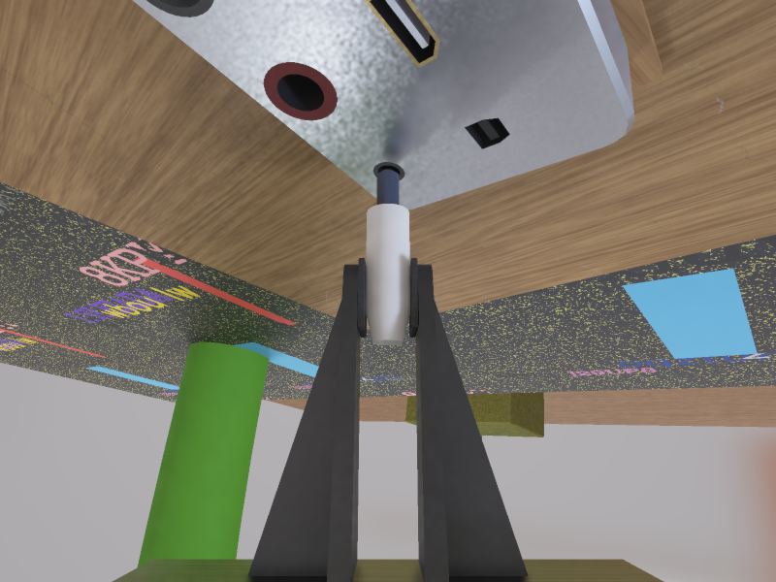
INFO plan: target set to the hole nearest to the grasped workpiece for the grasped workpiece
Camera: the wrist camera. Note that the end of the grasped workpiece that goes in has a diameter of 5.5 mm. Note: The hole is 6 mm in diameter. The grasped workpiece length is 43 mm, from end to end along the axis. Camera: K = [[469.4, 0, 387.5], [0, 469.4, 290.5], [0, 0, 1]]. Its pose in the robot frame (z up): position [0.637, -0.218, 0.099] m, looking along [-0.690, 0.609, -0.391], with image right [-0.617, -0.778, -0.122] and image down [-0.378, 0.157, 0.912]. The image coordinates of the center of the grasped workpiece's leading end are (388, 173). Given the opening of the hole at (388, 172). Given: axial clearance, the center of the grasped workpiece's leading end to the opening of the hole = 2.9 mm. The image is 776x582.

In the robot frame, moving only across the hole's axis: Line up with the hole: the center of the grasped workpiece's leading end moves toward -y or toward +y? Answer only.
+y

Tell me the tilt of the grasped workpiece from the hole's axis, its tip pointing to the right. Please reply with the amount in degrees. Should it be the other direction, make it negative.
-8

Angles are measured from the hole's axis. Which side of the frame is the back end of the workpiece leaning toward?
Right

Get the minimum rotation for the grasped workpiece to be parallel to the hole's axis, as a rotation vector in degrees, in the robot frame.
[-1, 9, 0]

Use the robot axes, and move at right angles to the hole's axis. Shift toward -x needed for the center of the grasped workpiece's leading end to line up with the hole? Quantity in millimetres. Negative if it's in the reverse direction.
3

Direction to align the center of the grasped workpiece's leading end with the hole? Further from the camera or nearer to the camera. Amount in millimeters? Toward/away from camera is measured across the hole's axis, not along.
further, 3 mm

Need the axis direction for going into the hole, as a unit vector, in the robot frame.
[0.00, 0.00, -1.00]

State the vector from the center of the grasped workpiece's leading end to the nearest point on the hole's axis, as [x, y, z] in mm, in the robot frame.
[-2.7, 2.2, 0.0]

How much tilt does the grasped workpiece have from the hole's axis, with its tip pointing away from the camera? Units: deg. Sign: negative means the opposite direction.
-6

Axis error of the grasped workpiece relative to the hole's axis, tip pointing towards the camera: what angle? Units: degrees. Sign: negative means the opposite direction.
6

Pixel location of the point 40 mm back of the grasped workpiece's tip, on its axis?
(388, 330)

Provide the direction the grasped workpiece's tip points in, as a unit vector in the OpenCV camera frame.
[0.00, -0.96, 0.29]

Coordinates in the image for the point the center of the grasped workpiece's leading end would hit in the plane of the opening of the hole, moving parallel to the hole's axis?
(389, 163)

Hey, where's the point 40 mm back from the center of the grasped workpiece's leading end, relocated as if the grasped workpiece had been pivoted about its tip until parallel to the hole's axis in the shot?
(365, 323)
